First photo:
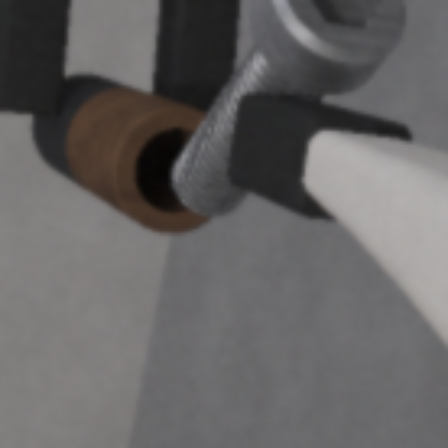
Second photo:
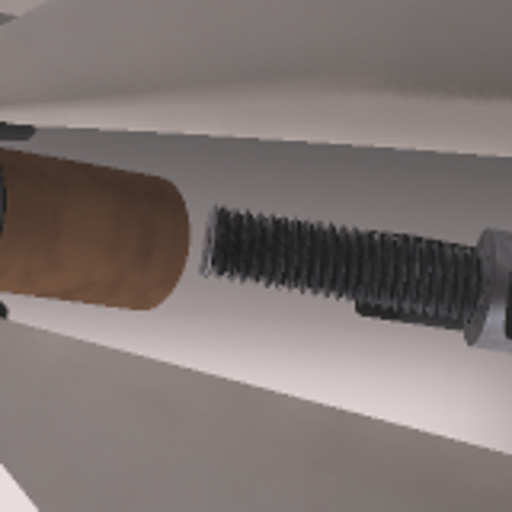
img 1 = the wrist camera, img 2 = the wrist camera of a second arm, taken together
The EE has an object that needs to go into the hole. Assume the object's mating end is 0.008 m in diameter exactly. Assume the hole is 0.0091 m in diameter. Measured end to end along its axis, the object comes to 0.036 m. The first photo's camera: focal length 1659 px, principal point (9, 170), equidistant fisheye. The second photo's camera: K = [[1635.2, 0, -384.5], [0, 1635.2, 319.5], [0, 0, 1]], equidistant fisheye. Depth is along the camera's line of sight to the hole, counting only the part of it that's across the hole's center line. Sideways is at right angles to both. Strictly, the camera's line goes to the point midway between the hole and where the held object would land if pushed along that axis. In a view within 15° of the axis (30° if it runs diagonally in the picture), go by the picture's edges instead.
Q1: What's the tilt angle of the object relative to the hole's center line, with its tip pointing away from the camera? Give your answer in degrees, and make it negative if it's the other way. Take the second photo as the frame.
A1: 34
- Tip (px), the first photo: (208, 183)
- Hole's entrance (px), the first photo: (175, 170)
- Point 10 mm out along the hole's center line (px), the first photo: (204, 184)
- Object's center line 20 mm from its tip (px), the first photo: (277, 86)
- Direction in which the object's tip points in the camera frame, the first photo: [-0.22, 0.45, 0.87]
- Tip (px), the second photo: (206, 239)
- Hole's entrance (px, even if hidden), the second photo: (151, 243)
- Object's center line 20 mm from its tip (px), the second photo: (391, 271)
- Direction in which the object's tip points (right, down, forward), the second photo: [-0.95, -0.16, 0.28]
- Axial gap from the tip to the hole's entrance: 7.1 mm
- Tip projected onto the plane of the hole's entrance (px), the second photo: (152, 230)
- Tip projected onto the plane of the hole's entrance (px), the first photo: (187, 173)
